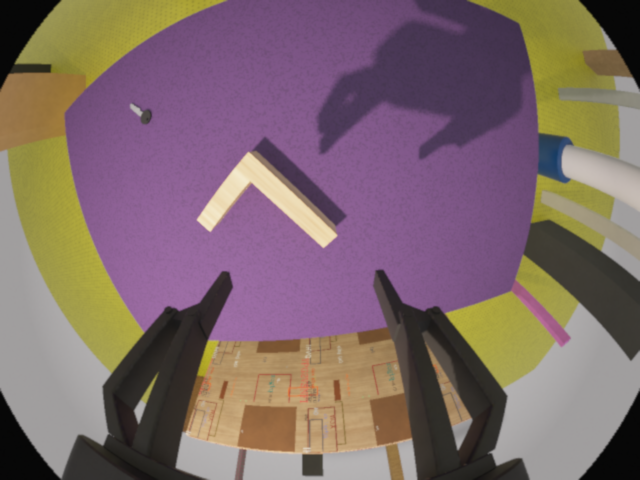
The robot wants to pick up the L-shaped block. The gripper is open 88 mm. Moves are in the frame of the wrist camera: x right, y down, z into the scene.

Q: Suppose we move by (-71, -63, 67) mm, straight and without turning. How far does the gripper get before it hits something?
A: All the way

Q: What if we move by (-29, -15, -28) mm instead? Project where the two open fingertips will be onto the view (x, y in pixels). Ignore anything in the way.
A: (165, 257) and (327, 257)

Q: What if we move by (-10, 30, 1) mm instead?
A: (221, 321) and (355, 323)

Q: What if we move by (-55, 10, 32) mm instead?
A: (189, 281) and (290, 284)

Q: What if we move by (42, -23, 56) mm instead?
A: (304, 241) and (404, 239)

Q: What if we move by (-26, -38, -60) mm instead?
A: (129, 208) and (341, 194)

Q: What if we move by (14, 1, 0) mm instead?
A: (251, 282) and (395, 279)

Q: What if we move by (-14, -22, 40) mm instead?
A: (234, 243) and (344, 242)

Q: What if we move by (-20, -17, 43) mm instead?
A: (228, 248) and (335, 247)
